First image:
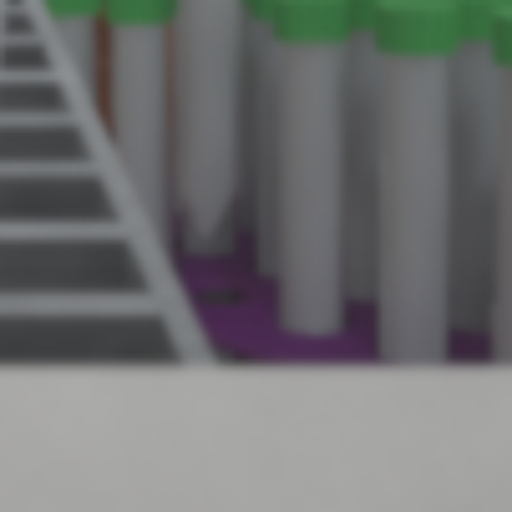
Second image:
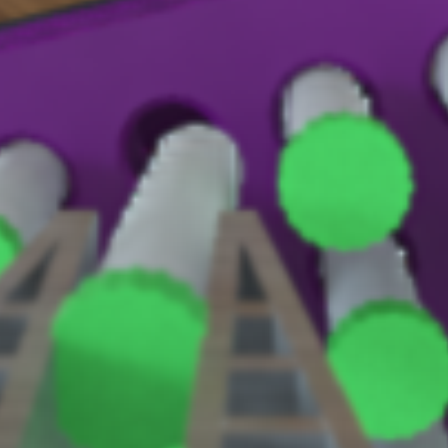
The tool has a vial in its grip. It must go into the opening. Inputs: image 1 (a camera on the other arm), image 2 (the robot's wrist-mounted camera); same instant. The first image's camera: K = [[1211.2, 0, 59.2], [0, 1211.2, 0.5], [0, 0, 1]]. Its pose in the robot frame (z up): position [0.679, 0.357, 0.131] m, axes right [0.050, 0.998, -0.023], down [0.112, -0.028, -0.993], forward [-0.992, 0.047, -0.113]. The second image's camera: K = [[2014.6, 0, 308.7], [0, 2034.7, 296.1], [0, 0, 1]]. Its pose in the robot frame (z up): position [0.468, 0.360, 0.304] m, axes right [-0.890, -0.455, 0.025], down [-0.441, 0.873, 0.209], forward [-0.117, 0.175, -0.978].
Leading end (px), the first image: [206, 234]
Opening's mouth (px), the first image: [222, 290]
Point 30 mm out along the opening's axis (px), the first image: [221, 133]
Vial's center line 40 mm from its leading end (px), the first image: [209, 24]
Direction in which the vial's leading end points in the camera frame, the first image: [0.00, 0.99, 0.13]
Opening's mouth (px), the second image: [173, 152]
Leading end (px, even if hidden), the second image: [202, 157]
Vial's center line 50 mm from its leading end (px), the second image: [175, 236]
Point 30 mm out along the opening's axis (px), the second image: [162, 190]
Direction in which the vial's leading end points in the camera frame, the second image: [0.00, -0.22, 0.98]
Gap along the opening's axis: 10 mm
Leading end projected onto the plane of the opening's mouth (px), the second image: [204, 146]
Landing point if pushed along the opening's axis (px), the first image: [206, 285]
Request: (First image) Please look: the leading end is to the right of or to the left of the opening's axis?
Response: Left
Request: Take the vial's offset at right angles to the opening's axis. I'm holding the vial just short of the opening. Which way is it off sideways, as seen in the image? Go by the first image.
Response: Left.
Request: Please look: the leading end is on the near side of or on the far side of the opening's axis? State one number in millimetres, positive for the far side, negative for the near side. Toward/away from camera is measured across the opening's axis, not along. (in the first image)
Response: 3
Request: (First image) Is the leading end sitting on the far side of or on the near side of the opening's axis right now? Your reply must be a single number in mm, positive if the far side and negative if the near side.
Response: 3
